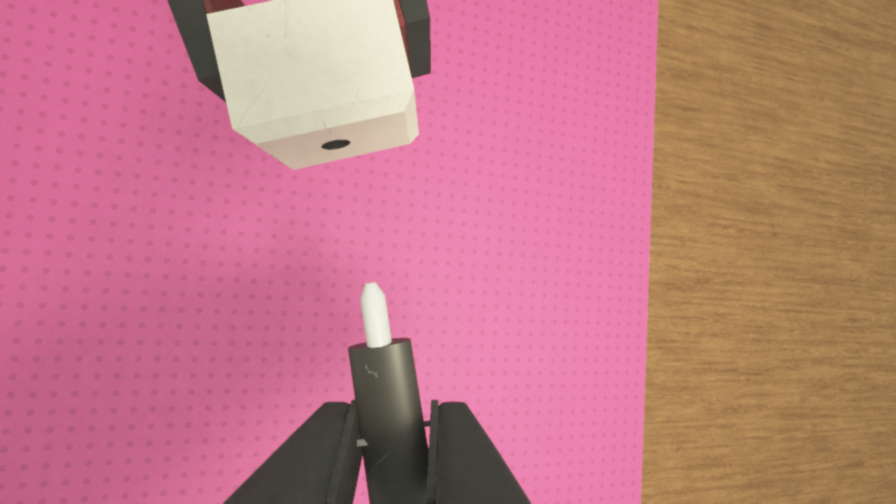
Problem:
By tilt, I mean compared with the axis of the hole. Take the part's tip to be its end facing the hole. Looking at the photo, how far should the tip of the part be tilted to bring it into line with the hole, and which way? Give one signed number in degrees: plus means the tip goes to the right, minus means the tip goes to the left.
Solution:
-4°

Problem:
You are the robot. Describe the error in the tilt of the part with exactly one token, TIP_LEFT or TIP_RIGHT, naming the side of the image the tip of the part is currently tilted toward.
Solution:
TIP_RIGHT

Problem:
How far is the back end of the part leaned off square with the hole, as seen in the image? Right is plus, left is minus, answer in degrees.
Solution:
-4°

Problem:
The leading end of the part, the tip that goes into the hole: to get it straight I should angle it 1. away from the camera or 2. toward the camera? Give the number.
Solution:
1

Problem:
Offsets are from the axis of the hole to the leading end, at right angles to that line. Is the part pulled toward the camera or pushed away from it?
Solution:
pushed

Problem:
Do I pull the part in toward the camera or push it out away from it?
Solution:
Pull it in toward the camera, 3.6 mm.
